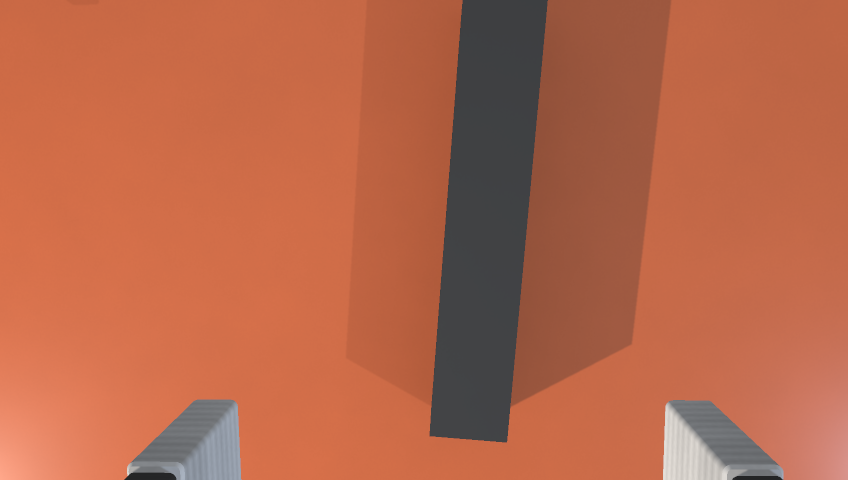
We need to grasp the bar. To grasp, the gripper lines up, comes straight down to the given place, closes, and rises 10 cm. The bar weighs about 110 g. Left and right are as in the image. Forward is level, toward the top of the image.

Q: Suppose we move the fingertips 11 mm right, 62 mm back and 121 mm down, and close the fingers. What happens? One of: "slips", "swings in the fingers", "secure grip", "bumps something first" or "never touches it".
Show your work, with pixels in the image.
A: Open fingertips: (370, 466) and (582, 467)
Their height above the table: 18 mm
Way in: clear.
Between the pads: nothing. They close 7 mm to the side of it.
Answer: never touches it
